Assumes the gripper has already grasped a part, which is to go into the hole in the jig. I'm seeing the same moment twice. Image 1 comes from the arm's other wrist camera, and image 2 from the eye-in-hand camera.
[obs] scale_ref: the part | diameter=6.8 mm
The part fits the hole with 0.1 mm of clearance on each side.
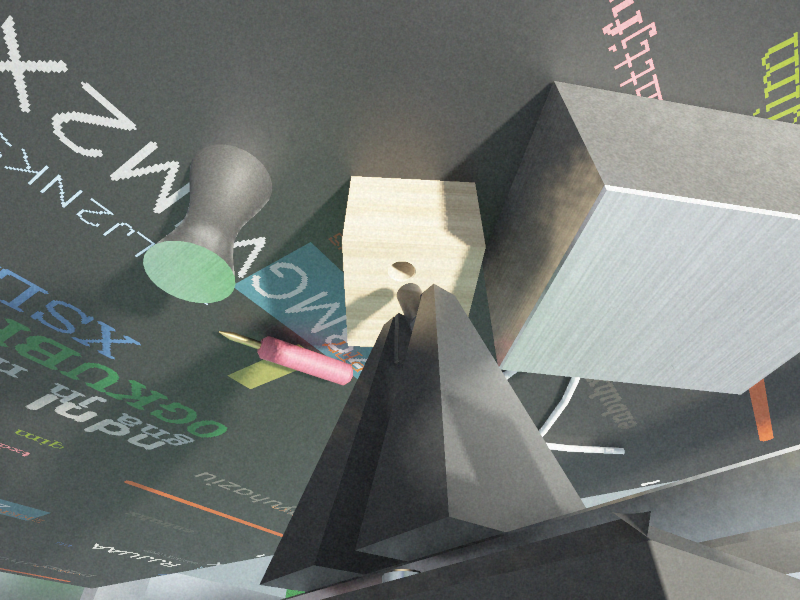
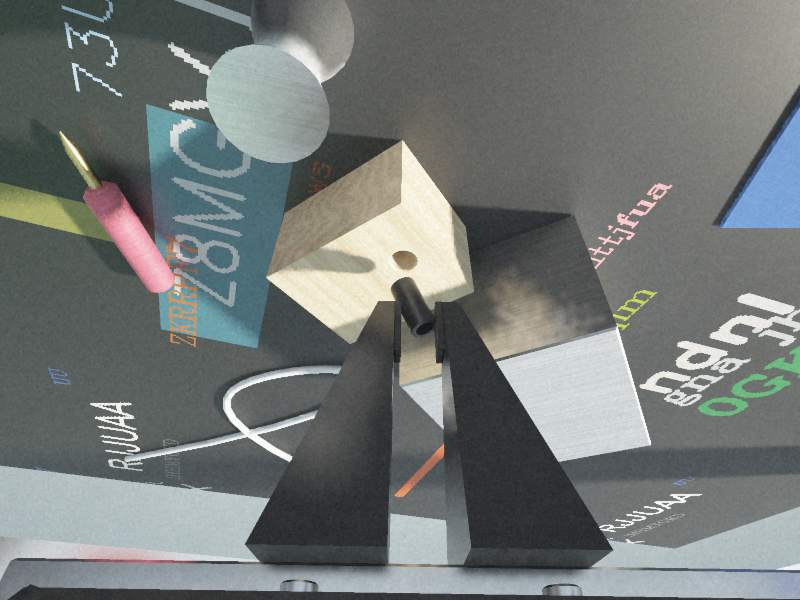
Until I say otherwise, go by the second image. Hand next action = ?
Tilt the part's tail end 21° to the left, pivoting on its tip. Move the part 2.6 mm nearer to the camera. Then slide it straight in.
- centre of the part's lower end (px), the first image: [409, 294]
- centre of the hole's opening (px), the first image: [401, 271]
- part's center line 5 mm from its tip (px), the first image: [413, 304]
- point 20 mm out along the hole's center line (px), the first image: [401, 329]
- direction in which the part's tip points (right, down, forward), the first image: [-0.22, -0.51, 0.83]
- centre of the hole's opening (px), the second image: [403, 261]
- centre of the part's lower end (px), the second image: [402, 286]
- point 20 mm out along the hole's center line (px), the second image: [402, 319]
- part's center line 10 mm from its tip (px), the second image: [417, 314]
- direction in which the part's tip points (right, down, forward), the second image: [-0.35, -0.71, 0.61]
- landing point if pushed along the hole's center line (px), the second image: [403, 268]
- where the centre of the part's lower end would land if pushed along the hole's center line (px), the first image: [409, 275]
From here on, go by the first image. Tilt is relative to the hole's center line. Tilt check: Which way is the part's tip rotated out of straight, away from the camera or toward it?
The tip is rotated 17° away from the camera.
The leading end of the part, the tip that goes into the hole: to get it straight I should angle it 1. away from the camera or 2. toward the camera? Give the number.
2
